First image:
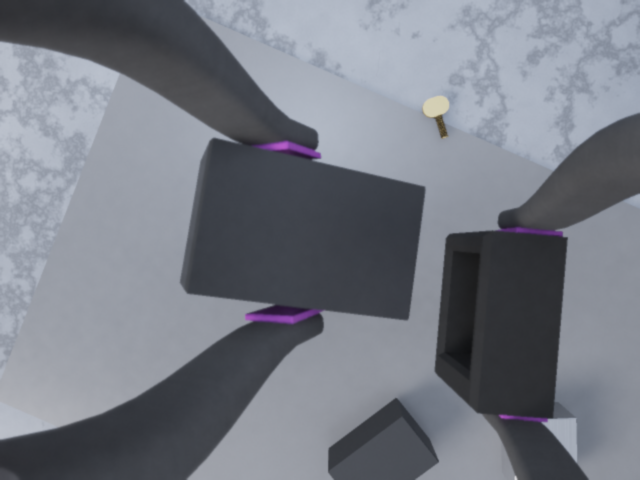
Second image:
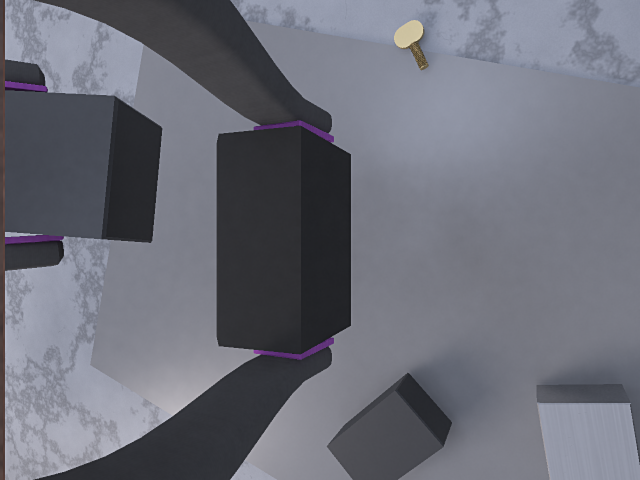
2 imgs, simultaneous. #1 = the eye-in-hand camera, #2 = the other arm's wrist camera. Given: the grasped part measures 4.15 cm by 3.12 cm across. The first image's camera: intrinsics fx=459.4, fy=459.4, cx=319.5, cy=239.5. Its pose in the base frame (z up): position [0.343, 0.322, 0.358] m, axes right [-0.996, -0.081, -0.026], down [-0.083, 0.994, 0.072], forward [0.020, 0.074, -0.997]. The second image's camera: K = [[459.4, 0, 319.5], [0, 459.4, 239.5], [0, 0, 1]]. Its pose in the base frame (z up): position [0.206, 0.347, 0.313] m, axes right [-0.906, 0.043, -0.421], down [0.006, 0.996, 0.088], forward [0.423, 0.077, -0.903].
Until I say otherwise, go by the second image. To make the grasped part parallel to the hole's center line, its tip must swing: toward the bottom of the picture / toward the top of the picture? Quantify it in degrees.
6° up
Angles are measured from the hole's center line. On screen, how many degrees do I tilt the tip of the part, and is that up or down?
6°, up
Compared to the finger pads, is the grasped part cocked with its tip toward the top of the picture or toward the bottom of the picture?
down
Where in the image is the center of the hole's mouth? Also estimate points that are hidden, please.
[249, 233]
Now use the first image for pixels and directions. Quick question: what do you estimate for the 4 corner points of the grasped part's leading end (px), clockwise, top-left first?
[382, 200], [425, 190], [409, 317], [367, 306]
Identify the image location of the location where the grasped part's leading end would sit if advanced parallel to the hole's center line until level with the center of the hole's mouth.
[481, 260]
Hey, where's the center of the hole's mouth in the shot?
[457, 306]
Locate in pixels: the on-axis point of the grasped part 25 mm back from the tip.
[325, 241]
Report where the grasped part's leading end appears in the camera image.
[394, 253]
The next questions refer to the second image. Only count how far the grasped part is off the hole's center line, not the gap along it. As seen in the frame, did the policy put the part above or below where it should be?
Above
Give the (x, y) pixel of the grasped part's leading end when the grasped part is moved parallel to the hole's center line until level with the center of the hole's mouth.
[216, 171]
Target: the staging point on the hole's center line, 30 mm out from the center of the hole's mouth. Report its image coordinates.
[176, 234]
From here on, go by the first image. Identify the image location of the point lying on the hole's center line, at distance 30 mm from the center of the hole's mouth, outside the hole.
[379, 299]
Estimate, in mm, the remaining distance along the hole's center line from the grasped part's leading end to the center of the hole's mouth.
29.9 mm
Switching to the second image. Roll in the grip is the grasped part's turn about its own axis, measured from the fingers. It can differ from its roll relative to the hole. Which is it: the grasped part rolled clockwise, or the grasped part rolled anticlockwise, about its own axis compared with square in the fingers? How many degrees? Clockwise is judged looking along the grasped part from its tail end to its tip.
2° anticlockwise
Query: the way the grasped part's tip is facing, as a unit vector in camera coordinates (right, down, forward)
[0.99, 0.07, -0.09]
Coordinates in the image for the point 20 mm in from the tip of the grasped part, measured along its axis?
[77, 173]
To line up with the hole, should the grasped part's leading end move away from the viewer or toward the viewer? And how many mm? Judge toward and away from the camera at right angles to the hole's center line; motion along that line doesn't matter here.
17.7 mm away
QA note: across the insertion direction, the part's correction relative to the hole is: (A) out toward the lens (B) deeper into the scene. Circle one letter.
B
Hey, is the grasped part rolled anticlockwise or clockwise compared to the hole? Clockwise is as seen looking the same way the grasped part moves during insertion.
anticlockwise
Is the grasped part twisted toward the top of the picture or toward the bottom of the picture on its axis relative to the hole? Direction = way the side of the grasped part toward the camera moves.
up
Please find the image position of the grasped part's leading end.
[137, 176]
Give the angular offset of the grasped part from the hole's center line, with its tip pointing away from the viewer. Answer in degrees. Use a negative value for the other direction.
16
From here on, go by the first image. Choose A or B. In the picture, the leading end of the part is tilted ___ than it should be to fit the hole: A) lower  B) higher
A
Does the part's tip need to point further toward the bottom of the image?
No
